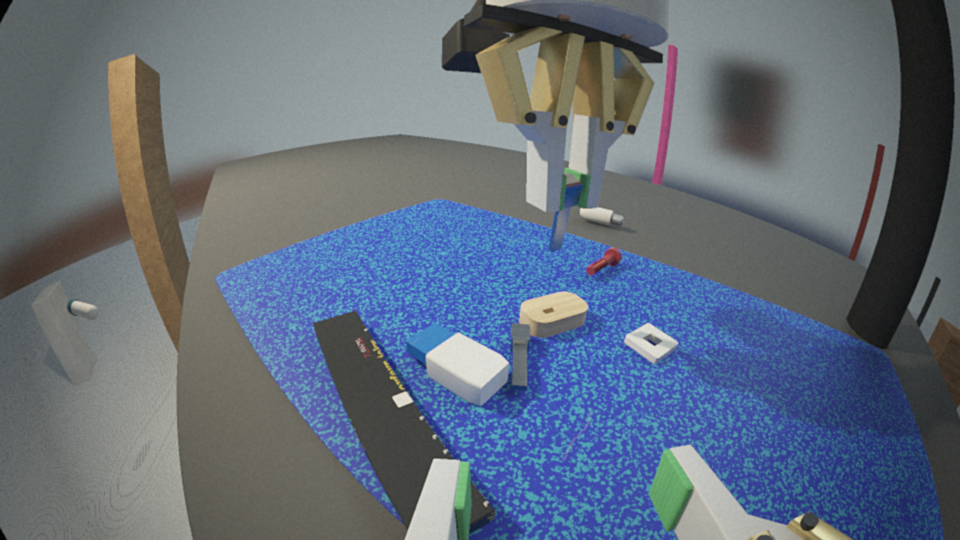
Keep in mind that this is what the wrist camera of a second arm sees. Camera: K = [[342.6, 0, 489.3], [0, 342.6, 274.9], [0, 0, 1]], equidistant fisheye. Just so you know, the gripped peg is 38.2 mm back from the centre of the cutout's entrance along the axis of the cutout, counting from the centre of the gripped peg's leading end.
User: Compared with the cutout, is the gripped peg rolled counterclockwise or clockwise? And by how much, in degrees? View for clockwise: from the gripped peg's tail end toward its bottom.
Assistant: Can't tell exactly from this view: somewhere between 17° clockwise and 19° counterclockwise. I'd look again from closer, or from another side.
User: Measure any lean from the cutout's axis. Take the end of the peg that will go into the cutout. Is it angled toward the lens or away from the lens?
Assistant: Away from the lens
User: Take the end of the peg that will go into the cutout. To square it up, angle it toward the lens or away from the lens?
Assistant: Toward the lens
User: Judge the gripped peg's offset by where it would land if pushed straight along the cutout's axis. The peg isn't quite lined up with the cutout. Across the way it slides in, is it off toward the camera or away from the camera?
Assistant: away
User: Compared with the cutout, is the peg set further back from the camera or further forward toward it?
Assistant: Further back
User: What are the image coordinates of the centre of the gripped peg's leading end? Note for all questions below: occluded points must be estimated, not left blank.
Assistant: (555, 248)
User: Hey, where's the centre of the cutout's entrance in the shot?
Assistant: (549, 310)
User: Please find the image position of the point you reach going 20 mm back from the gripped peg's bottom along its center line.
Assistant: (560, 220)
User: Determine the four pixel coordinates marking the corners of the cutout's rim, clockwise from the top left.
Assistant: (541, 310), (552, 307), (557, 310), (545, 313)
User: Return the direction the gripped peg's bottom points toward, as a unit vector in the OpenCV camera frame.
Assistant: [-0.01, 0.66, 0.75]
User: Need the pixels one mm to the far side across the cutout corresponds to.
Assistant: 0.9
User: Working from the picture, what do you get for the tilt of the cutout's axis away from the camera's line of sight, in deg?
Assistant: 57
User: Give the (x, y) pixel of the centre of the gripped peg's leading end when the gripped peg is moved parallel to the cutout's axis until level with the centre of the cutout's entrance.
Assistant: (546, 307)
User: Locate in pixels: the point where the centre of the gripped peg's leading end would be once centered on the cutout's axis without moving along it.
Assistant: (558, 250)
